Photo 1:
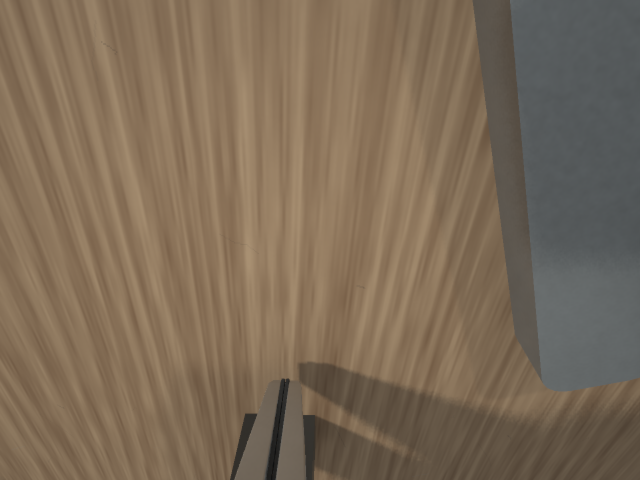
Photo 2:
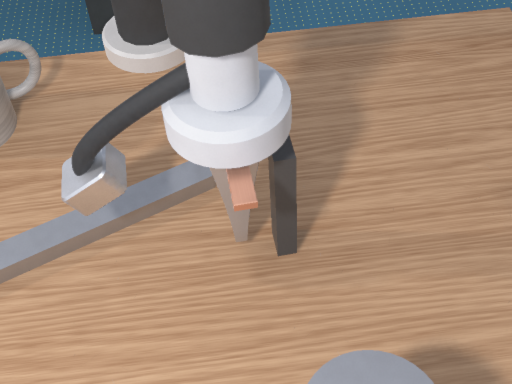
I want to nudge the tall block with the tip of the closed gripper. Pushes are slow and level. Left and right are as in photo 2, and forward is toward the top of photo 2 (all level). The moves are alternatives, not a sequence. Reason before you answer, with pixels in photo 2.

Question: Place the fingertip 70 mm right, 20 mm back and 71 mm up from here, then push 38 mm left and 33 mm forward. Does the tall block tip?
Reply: Center of mass: [283, 198]
Path: [340, 192] to [280, 158]
The push is 80 mm up, and the edge of the base is 9 mm past the center of mass.
Tipping takes table friction over about 0.1, and most tables have more.
Answer: Yes

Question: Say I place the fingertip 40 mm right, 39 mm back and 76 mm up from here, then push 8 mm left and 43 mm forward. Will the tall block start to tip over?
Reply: Center of mass: [283, 198]
Path: [294, 211] to [281, 162]
The push is 85 mm up, and the edge of the base is 12 mm past the center of mass.
Tipping takes table friction over about 0.1, and most tables have more.
Answer: Yes
